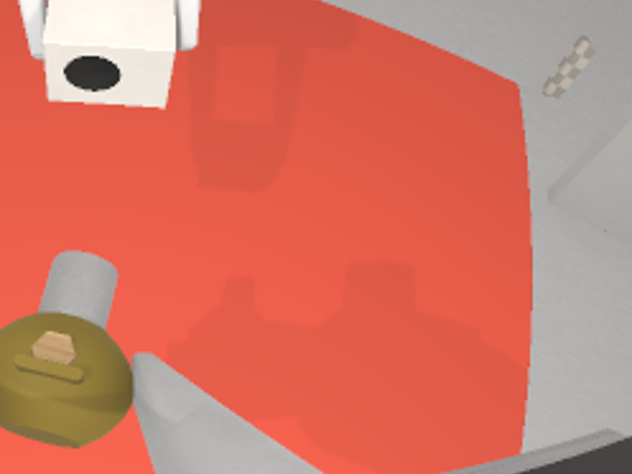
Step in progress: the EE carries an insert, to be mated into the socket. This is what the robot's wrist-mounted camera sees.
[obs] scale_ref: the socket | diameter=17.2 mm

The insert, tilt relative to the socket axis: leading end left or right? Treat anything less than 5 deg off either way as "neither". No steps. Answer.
Right
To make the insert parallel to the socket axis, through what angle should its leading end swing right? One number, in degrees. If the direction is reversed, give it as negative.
-9.2
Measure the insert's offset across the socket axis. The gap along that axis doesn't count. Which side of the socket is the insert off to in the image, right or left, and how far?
Right, 3 mm
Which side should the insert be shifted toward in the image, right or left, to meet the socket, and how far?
Left, 3 mm
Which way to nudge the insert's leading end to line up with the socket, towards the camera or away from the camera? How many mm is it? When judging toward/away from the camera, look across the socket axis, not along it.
Away, 4 mm
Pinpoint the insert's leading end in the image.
[86, 266]
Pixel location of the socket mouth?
[92, 74]
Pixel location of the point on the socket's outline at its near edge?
[93, 55]
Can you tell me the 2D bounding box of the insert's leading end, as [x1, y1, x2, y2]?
[55, 251, 117, 281]
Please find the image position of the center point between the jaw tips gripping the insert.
[55, 382]
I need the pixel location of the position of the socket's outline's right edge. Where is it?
[120, 76]
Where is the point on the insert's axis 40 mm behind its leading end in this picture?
[43, 423]
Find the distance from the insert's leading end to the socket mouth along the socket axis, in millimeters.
63 mm
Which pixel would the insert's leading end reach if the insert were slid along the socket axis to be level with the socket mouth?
[102, 65]
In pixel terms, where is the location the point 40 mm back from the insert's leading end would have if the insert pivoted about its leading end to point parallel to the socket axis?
[71, 429]
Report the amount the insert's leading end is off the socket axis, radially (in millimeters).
5 mm
